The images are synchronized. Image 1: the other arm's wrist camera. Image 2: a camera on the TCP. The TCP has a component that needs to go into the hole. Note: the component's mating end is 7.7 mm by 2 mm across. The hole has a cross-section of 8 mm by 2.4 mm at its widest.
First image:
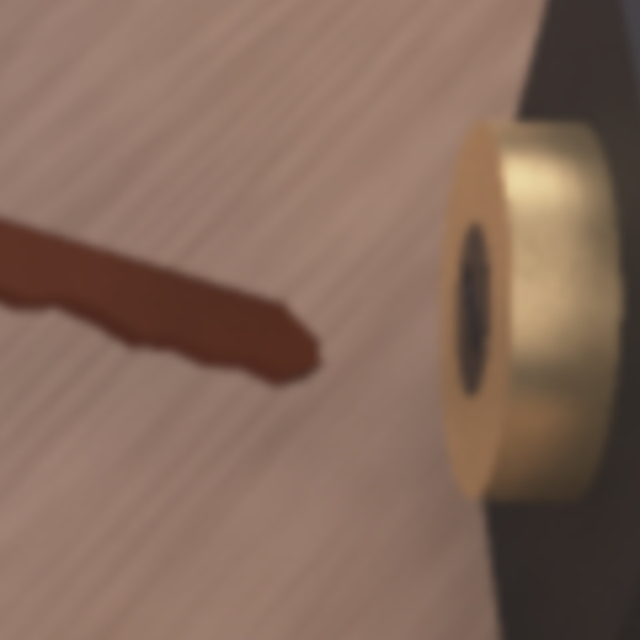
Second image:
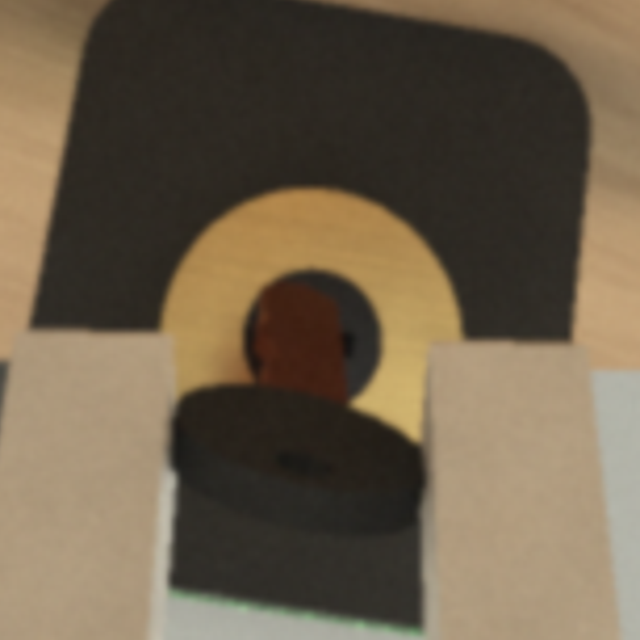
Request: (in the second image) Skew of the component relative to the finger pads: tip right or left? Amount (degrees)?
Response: 1 degree left
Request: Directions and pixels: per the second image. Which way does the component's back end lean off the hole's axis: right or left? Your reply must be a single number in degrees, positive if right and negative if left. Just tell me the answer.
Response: -5
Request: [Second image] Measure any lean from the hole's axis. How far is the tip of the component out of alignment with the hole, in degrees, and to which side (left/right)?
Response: 5 degrees, right
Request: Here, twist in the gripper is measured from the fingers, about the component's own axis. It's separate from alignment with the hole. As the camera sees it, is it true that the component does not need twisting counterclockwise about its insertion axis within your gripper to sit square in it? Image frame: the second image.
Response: No
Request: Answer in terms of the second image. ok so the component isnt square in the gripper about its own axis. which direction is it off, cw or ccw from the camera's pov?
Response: cw
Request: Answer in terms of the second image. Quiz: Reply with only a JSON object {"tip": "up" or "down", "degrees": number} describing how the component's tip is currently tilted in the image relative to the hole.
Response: {"tip": "up", "degrees": 24}
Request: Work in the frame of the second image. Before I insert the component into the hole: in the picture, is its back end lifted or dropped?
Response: Dropped
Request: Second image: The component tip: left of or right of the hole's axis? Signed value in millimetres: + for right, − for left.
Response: -3
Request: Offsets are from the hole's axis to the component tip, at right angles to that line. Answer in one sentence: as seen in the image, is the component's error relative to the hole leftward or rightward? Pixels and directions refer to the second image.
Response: Its error is leftward.
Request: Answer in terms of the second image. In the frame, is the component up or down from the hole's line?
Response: It's up from the line in the frame.
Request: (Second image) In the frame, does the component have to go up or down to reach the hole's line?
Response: It has to go down in the frame.
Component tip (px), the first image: [314, 360]
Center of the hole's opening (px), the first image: [472, 309]
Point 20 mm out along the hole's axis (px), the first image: [212, 303]
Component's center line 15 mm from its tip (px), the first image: [140, 309]
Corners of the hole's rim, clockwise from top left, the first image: [470, 259], [480, 342], [475, 360], [465, 279]
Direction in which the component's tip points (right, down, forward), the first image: [0.90, 0.26, 0.34]
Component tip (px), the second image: [292, 293]
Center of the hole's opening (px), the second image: [312, 340]
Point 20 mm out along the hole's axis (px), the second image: [341, 310]
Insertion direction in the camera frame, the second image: [-0.11, 0.33, 0.94]
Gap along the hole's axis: 12 mm
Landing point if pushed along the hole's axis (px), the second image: [278, 312]
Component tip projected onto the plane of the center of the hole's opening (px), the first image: [473, 364]
